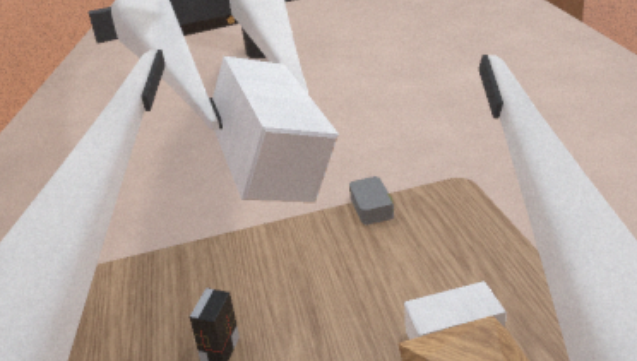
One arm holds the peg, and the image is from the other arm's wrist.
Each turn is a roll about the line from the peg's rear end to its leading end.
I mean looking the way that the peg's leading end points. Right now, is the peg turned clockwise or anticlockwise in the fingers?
Anticlockwise
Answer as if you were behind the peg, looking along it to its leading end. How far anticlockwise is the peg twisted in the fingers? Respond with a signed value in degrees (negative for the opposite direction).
23
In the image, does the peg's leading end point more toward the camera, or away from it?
Toward
